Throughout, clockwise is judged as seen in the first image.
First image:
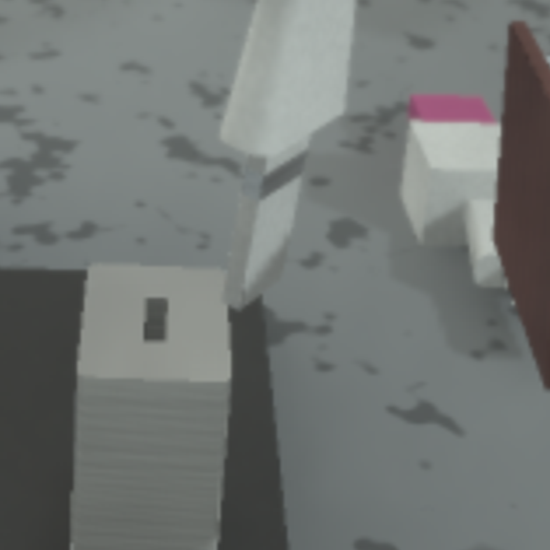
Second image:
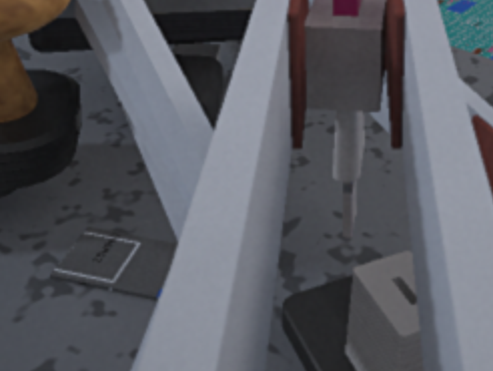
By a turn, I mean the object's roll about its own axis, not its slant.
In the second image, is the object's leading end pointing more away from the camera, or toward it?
Away
